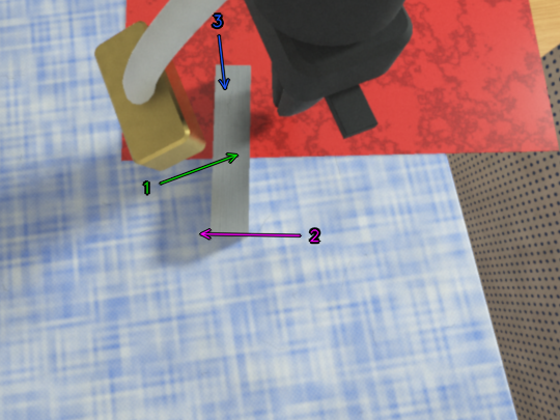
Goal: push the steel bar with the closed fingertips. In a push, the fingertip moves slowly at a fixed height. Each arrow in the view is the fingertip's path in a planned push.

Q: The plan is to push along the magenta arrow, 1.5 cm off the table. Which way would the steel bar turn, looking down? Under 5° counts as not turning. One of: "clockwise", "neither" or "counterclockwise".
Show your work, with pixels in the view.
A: The push goes from [299, 235] to [201, 233].
In the view, it goes mostly left.
The center of mass is at [231, 150].
The push's line passes below the center of mass.
Pushing left, below the center of mass, turns it clockwise.
Answer: clockwise
